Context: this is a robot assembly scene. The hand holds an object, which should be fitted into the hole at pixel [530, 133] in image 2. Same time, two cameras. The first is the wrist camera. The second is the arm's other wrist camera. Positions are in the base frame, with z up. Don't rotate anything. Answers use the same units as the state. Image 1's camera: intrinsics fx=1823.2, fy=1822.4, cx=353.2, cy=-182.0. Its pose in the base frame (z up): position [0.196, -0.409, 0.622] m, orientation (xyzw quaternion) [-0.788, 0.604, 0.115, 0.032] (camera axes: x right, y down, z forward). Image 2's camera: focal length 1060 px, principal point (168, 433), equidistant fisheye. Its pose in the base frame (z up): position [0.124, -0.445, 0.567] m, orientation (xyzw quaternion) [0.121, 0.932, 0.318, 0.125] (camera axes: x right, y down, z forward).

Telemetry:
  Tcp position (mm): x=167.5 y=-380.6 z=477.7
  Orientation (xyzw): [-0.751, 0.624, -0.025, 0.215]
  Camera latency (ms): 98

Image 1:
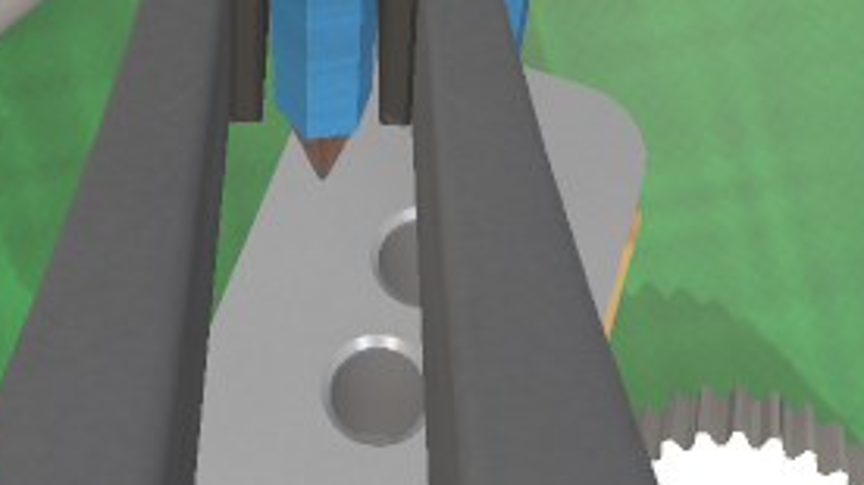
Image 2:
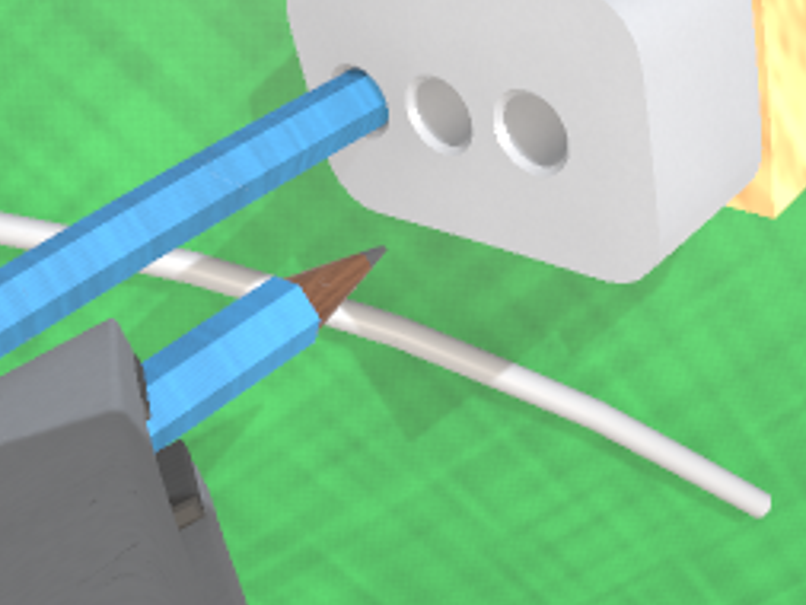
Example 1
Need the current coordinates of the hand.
x=167.5 y=-380.6 z=477.7
